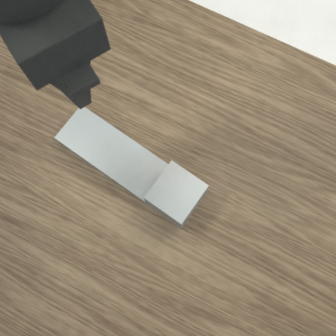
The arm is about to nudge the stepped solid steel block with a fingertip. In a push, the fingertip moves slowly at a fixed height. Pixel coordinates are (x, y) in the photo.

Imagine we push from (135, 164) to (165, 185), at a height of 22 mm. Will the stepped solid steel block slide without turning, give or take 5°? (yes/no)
yes

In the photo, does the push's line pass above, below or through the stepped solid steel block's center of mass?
Through it

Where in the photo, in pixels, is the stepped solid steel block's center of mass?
(143, 173)

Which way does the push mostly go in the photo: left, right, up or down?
right
